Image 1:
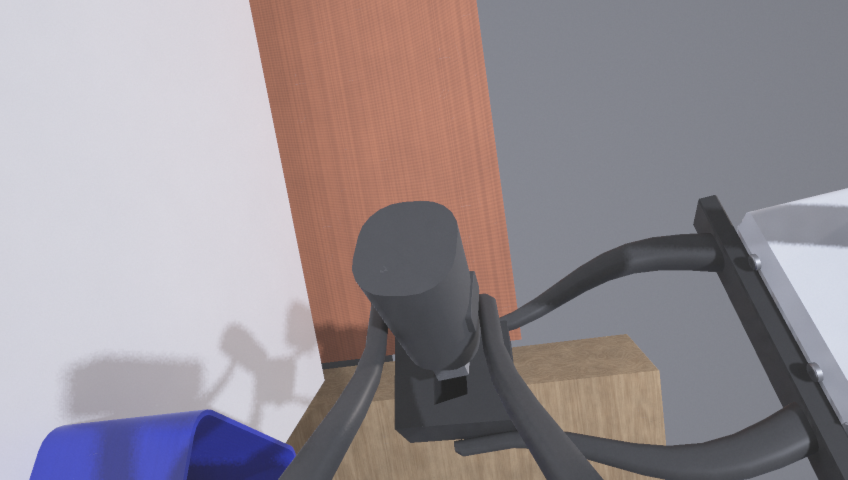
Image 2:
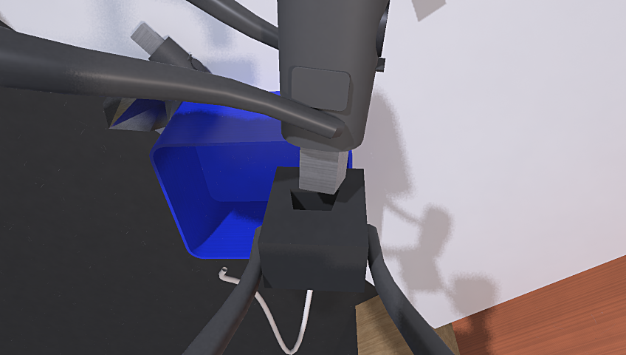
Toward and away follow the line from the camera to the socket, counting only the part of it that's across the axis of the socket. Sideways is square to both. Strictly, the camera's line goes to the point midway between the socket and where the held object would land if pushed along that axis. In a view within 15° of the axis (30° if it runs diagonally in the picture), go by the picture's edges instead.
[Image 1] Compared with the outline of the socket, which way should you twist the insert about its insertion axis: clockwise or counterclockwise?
Twist it counterclockwise.
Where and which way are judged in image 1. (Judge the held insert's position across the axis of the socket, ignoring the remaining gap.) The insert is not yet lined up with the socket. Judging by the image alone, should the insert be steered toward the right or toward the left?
Toward the left
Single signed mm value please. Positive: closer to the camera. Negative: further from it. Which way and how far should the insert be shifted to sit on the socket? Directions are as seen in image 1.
0.6
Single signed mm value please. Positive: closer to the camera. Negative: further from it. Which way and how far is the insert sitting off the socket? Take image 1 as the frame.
-0.6
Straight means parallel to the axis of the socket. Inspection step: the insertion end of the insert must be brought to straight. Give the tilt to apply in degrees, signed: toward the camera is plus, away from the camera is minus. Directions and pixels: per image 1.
-4°
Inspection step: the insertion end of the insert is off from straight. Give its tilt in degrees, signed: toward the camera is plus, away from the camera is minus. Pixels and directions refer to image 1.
4°
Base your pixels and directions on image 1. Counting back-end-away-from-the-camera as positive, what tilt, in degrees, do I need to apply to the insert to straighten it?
-4 degrees
